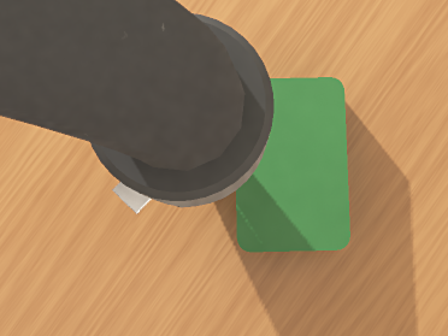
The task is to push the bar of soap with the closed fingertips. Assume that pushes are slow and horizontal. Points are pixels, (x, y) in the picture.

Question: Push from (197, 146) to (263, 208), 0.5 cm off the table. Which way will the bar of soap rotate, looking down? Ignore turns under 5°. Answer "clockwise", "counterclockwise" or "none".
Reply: counterclockwise
